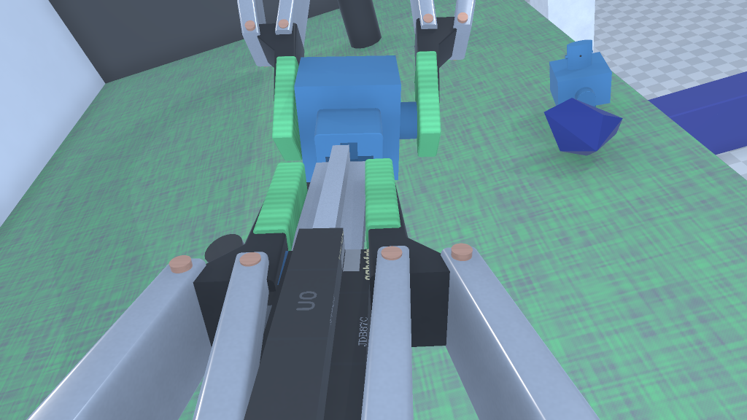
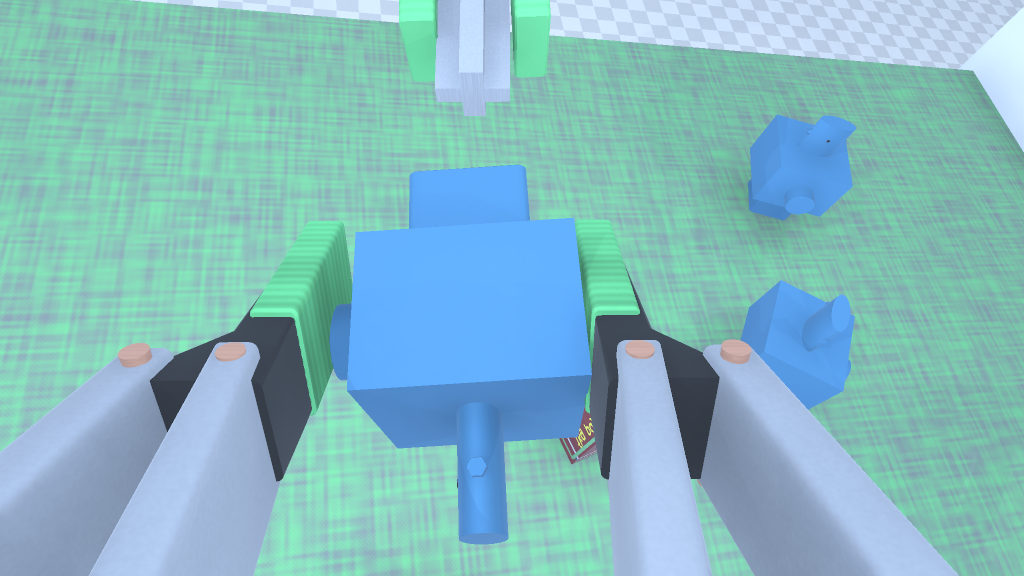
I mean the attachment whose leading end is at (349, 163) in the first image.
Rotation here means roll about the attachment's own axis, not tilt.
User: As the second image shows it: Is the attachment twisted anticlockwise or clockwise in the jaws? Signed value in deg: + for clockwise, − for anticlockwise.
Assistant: -2
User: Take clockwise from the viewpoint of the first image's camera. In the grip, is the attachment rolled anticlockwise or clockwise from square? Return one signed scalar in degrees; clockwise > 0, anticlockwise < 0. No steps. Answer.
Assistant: +2
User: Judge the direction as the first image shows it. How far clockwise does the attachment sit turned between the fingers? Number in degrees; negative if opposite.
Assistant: +2
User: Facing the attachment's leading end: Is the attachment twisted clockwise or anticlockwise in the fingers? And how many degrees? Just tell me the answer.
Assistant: Clockwise, 2°
